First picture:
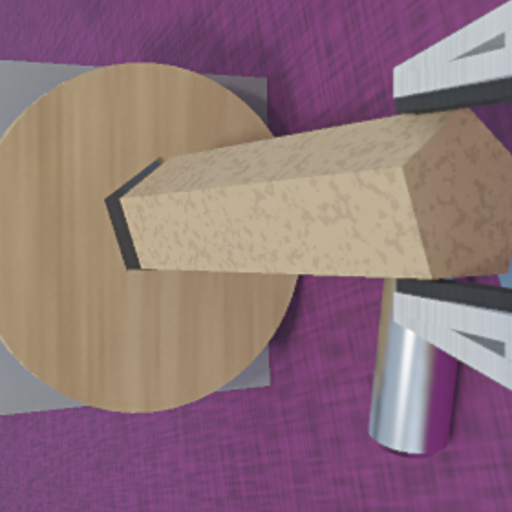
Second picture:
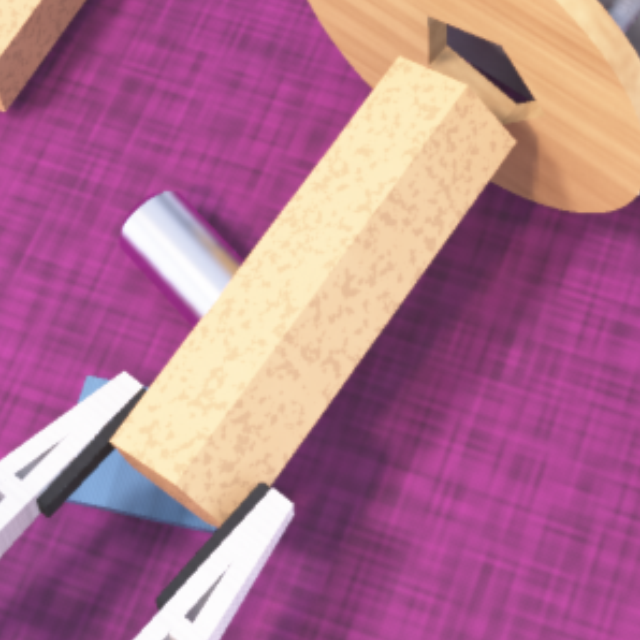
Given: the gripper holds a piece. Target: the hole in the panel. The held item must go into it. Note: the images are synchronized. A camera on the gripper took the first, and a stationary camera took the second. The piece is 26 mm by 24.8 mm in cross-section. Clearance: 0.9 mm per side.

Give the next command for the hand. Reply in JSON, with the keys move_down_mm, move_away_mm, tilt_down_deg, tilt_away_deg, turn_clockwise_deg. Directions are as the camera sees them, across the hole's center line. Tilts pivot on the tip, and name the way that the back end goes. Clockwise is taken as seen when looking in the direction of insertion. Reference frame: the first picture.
{"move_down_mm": 0.3, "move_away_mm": 0.8, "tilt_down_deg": 3, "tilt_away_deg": -7, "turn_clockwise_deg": 0}
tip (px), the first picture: (172,217)
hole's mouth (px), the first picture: (161,218)
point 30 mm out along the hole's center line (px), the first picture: (216,220)
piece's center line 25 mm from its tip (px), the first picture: (234,213)
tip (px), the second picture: (453,104)
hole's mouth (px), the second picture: (480,74)
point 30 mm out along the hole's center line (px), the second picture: (379,189)
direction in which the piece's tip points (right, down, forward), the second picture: [0.58, -0.76, 0.31]
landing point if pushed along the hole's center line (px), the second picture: (481,72)
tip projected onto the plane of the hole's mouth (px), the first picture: (158,217)
